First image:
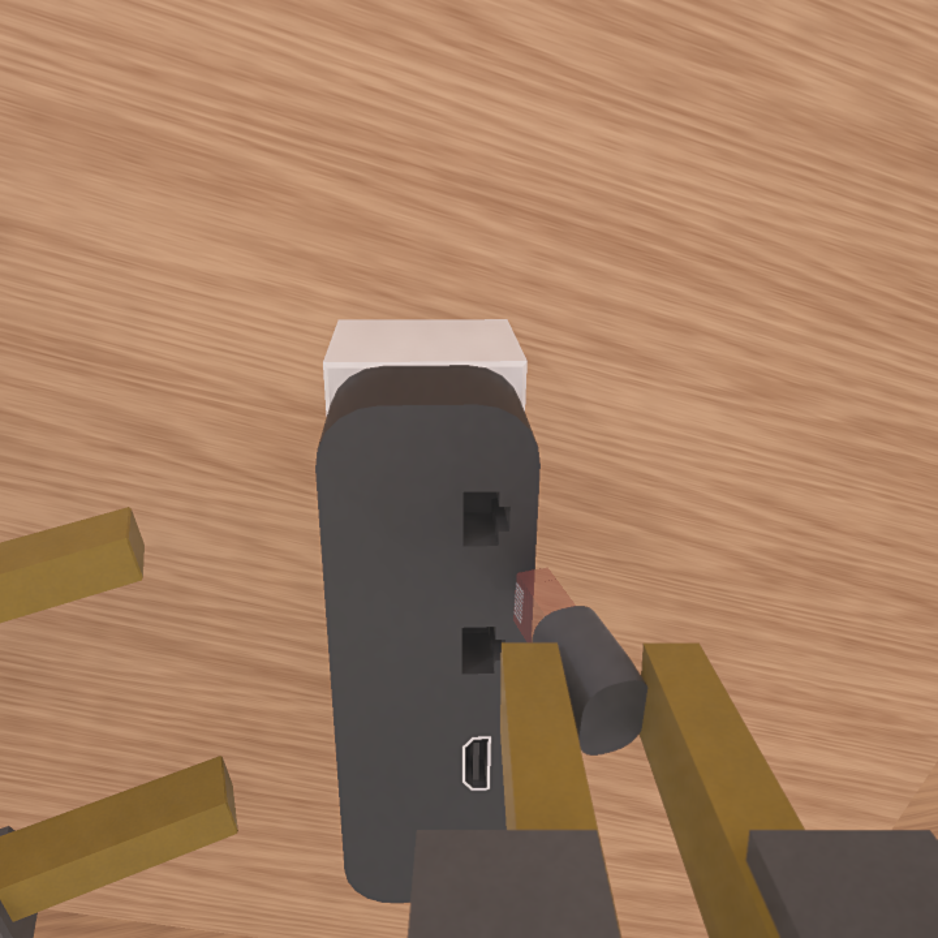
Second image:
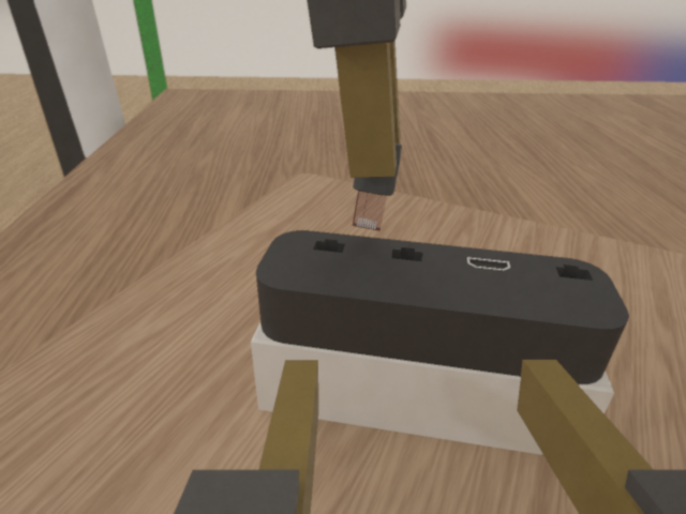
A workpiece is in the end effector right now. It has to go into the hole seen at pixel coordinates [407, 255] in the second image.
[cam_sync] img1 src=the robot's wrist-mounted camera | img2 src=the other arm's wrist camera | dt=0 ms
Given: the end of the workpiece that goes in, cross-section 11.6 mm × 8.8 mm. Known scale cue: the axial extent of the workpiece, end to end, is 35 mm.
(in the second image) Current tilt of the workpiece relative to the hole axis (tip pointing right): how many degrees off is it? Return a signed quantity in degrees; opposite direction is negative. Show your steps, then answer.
Tip at [366, 226]
20 mm back along its center line: [375, 179]
If it were straight, that would be at [369, 182]
The difference has a component of 5.3 px right
At about 2.53 px/mm, that's 5.3 / 2.53 = 2.1 mm
Its tail end leans asin(2.1 / 20) = 6° that way, so its tip points left
=> -6
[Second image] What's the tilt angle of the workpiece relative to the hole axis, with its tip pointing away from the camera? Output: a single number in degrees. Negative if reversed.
-16
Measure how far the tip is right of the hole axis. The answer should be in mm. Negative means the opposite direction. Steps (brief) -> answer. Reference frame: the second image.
Tip at [366, 226], hole at [407, 255]
Gap along the axis ≈ 5.6 mm
Pushed straight in, it lands at [366, 238]
Its miss has a component of 42.2 px left
Scale that way ≈ 2.46 px/mm
Offset = 42.2 / 2.46 = 17.2 mm
=> -17.2
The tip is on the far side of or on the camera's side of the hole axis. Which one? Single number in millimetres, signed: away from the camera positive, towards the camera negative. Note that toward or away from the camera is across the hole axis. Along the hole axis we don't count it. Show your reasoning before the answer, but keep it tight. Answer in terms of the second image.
The second image: tip at [366, 226], hole at [407, 255]
The first image: tip at [529, 593], hole at [478, 650]
Let g be the gap along the axis, d the offset away from the second image's camera, and s the offset to the right in the second image
s ≈ -17.2 mm
In the second image it looks 9.8 mm out along the axis: 0.85 g + 0.53 d + 0.03 s = 9.8
In the first image it looks 11.6 mm across the axis (right is positive): 1.0 d - 0.07 s = 11.6
Solving: g = 5.7 mm, d = 10.4 mm
=> 10.4
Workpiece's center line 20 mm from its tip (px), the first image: [574, 659]
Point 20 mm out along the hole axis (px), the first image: [486, 714]
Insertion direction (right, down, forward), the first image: [-0.07, -0.40, 0.91]
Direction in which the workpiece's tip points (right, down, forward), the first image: [-0.33, -0.46, 0.82]
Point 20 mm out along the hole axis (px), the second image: [412, 210]
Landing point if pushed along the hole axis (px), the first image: [526, 578]
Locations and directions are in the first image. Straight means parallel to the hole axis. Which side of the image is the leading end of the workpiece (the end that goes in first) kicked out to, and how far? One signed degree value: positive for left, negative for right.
15°
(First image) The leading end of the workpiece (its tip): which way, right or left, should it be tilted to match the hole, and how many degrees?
Right, 15°
